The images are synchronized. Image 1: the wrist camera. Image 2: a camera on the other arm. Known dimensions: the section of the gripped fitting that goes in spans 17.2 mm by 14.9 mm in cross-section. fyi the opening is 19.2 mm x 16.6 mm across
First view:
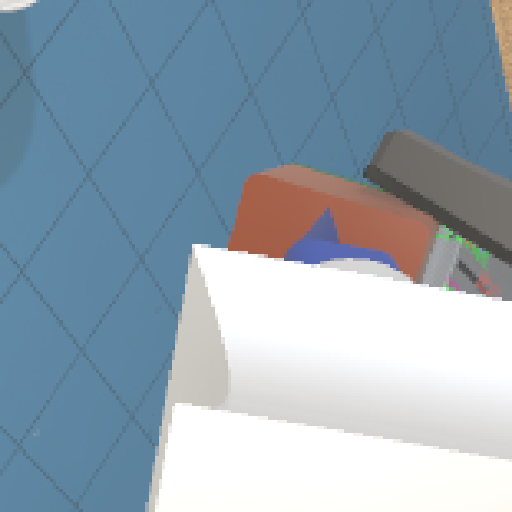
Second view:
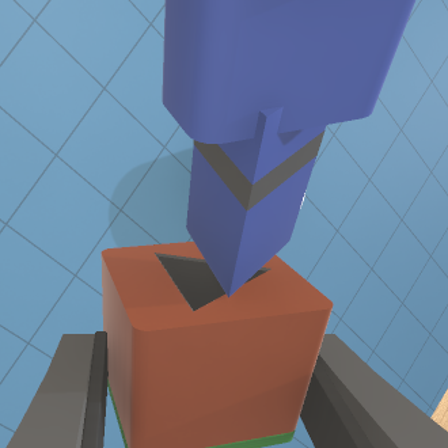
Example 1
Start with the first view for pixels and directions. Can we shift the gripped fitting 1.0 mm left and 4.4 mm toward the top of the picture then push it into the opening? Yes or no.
No. That move goes the wrong way. Tilt the gripped fitting's back end 14° left and 9° toward the top of the picture, pivoting on its tip. Twist it 3° clockwise, as seen from its back end. Shift the gripped fitting 1.0 mm left and 4.4 mm toward the bottom of the picture. Then guide it straight in.
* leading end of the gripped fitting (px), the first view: (312, 274)
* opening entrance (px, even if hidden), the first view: (307, 302)
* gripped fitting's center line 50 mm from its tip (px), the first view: (341, 427)
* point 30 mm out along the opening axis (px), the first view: (264, 344)
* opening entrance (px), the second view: (205, 275)
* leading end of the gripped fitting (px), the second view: (233, 256)
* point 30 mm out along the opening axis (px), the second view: (230, 63)
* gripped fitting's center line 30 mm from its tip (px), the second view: (275, 51)
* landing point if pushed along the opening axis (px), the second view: (231, 272)
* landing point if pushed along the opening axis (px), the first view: (315, 272)

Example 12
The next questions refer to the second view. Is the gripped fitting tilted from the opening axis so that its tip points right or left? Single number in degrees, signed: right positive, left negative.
-2

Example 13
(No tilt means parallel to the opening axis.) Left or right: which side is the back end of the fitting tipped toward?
Right
